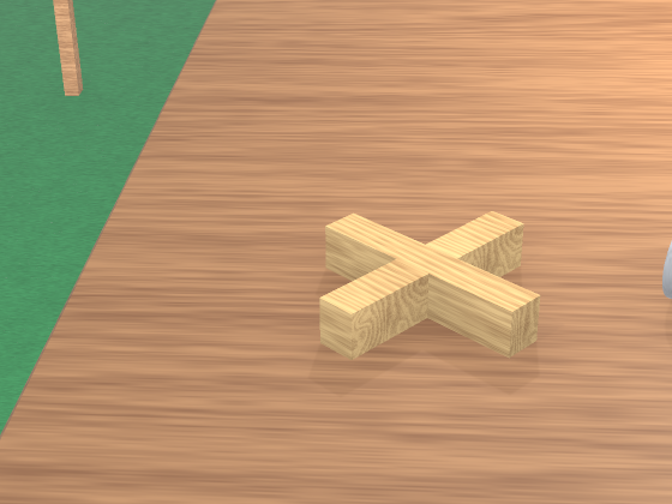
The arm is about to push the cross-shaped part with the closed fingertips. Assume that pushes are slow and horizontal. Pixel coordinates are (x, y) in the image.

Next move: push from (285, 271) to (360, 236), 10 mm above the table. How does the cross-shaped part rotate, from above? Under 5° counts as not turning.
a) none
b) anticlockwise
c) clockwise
c
